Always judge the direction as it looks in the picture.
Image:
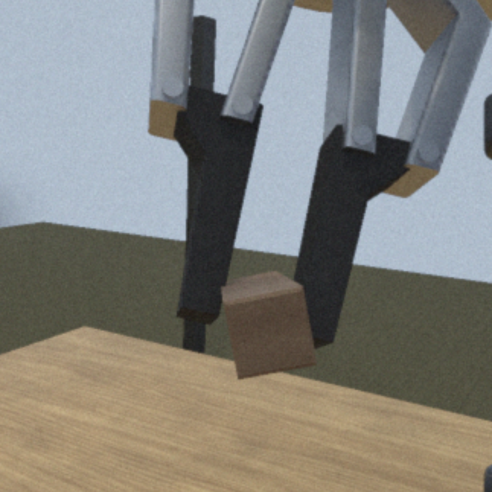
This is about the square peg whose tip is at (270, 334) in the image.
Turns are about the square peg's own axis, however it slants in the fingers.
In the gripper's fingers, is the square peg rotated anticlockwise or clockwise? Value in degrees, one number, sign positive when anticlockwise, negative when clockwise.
25
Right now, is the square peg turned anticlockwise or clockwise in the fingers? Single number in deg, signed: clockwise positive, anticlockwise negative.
-25
